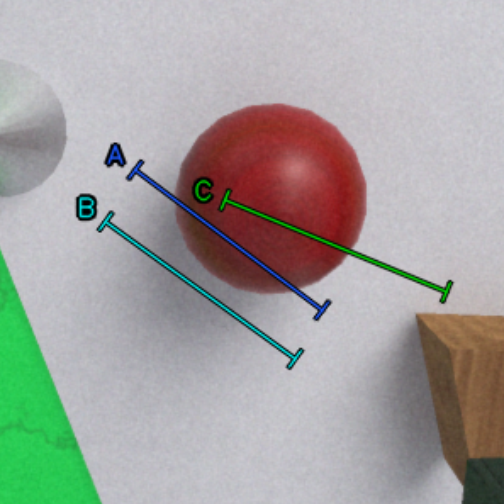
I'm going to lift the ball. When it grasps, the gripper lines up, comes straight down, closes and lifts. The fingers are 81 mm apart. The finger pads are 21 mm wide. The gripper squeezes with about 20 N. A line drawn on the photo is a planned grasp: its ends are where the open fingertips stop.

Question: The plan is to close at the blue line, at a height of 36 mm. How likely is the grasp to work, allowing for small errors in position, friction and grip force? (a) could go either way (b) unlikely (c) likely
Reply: c
